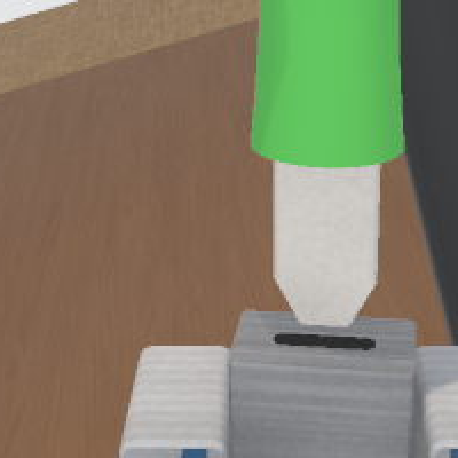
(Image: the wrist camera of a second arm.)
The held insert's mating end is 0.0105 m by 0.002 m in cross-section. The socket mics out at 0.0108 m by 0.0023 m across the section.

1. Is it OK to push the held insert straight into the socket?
Yes. It's lined up and straight, so push it straight in.
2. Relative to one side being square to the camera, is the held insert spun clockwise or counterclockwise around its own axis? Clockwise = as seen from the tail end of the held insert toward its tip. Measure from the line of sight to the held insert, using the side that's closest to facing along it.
clockwise
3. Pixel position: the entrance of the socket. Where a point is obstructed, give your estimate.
(324, 341)
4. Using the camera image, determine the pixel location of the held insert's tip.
(324, 323)
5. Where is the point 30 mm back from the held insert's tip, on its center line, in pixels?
(328, 47)
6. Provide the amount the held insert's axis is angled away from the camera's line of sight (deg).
58.1°
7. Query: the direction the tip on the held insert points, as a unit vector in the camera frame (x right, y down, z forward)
[0.00, 0.92, 0.39]
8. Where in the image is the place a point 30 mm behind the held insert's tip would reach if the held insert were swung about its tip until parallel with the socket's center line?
(328, 47)
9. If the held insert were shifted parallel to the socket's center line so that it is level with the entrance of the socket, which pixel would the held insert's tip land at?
(324, 341)
